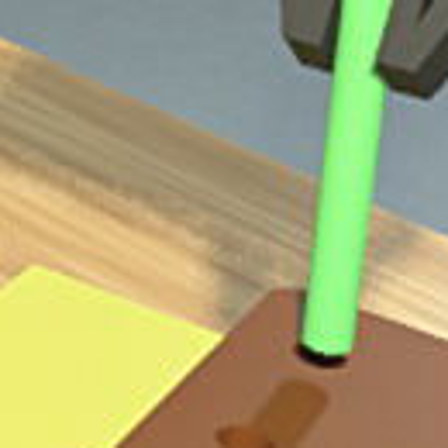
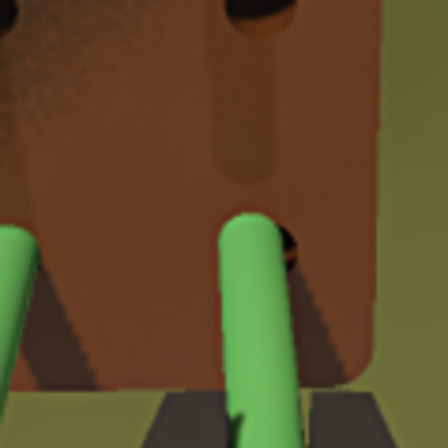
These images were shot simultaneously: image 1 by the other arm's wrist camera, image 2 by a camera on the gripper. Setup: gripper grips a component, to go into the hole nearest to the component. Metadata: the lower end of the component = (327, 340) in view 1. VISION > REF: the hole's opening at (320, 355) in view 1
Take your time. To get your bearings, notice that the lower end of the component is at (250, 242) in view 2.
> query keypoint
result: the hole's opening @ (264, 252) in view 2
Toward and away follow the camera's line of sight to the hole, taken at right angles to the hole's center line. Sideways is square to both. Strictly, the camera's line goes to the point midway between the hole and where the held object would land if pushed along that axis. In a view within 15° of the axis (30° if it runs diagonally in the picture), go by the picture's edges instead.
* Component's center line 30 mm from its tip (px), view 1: (363, 45)
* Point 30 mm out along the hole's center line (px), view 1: (372, 68)
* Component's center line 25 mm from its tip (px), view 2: (264, 411)
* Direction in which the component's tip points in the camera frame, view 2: [-0.04, -0.54, 0.84]
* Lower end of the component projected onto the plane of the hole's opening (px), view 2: (250, 225)
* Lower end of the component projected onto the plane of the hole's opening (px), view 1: (322, 368)
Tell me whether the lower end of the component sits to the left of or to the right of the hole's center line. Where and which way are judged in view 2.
Left
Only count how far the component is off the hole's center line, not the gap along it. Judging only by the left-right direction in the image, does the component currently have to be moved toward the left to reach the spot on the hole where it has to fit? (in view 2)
No
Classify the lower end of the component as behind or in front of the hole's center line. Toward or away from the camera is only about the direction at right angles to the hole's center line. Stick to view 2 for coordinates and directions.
In front
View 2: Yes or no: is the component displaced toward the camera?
Yes
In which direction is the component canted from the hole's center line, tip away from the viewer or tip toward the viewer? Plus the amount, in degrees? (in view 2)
Away, 2°
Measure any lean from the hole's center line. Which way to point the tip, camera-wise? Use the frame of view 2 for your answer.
Toward the camera.
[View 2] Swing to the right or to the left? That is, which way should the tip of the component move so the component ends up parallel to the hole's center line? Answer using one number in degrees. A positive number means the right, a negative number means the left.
3
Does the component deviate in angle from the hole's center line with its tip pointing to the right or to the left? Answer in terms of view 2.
Left
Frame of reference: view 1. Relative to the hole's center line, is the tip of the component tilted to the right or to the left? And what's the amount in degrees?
Right, 3°
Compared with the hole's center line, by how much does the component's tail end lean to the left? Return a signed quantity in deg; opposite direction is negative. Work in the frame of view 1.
3
